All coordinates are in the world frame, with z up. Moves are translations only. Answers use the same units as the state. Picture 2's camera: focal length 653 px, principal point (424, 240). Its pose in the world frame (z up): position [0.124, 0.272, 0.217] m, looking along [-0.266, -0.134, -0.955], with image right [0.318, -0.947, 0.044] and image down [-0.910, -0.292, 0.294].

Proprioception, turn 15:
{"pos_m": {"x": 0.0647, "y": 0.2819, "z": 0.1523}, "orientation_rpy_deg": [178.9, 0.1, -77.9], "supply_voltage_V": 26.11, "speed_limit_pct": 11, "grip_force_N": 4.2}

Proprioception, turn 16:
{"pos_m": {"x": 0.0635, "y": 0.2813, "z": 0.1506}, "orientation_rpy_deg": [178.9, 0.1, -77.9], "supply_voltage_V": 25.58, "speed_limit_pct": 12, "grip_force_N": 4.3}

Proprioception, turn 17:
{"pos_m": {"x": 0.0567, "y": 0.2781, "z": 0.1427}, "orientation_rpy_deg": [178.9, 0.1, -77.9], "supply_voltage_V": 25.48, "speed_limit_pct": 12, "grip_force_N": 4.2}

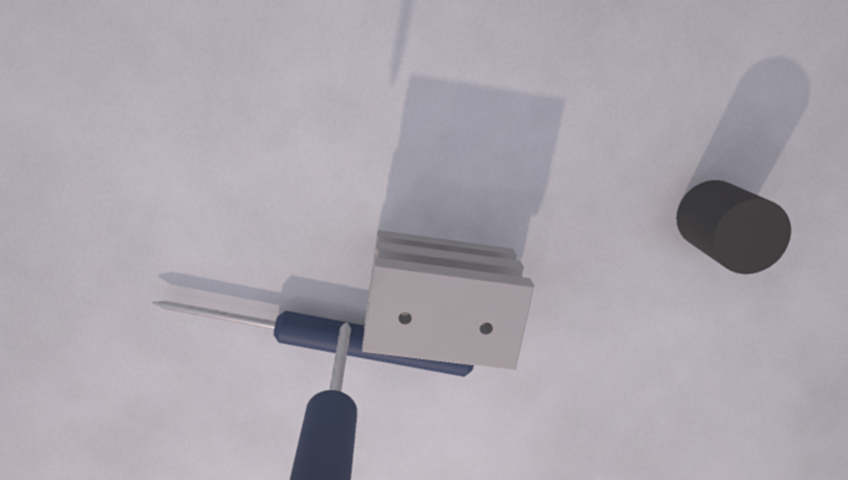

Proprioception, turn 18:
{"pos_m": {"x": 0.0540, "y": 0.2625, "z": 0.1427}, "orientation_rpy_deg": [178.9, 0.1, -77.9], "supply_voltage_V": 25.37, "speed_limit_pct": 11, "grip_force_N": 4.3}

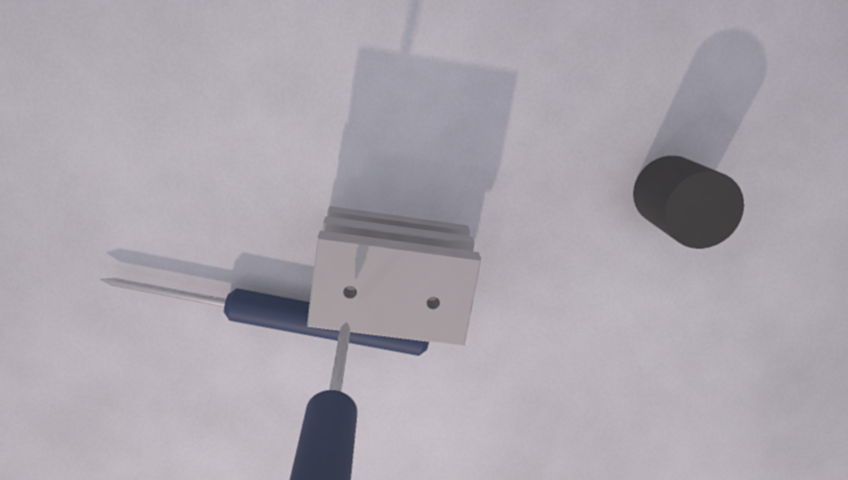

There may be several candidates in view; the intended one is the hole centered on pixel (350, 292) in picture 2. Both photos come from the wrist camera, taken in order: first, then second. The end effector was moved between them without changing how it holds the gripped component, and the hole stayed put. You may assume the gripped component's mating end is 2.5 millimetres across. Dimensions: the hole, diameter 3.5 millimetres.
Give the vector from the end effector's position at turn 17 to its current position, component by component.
{"x": -0.0027, "y": -0.0156, "z": 0.0000}
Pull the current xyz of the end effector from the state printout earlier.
{"x": 0.0540, "y": 0.2625, "z": 0.1427}
